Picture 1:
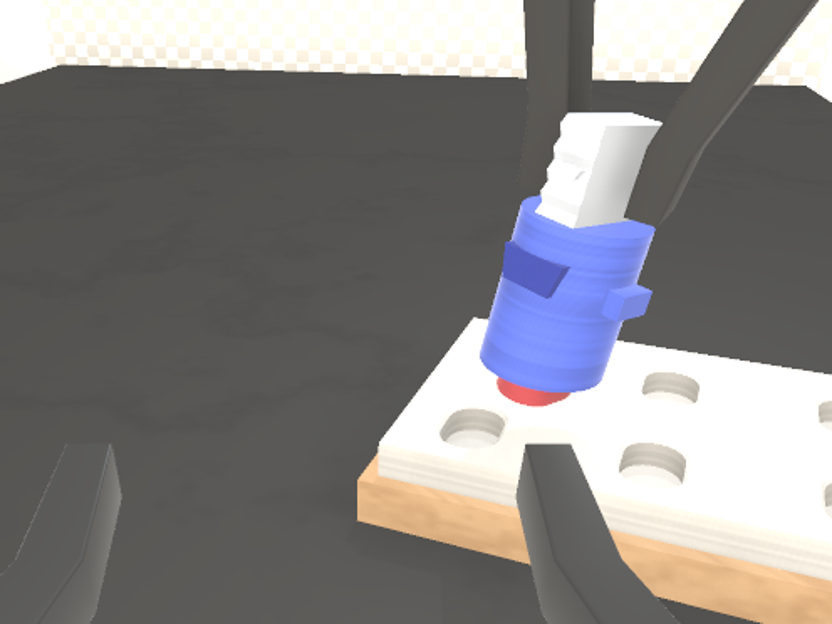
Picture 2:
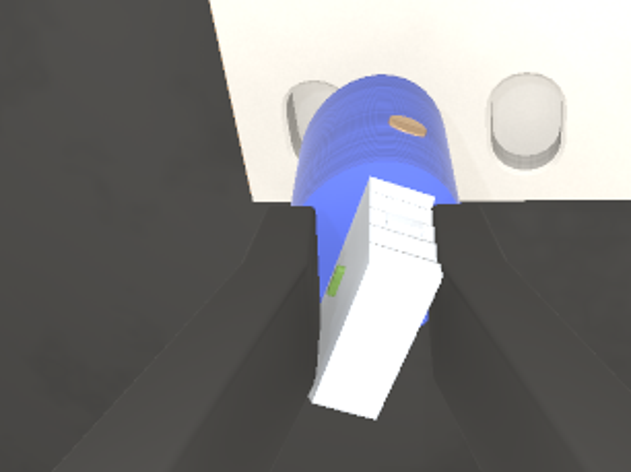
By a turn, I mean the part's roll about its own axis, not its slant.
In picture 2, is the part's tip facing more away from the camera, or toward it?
Away

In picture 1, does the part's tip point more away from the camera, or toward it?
Away

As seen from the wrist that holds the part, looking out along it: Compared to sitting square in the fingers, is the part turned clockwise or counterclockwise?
Clockwise

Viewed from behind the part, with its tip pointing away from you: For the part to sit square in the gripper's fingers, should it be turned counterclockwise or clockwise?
Counterclockwise

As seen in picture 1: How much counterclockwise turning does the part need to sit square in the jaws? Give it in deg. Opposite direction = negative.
+20

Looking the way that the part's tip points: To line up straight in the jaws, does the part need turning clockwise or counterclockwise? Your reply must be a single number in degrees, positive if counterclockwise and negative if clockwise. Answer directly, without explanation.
+20
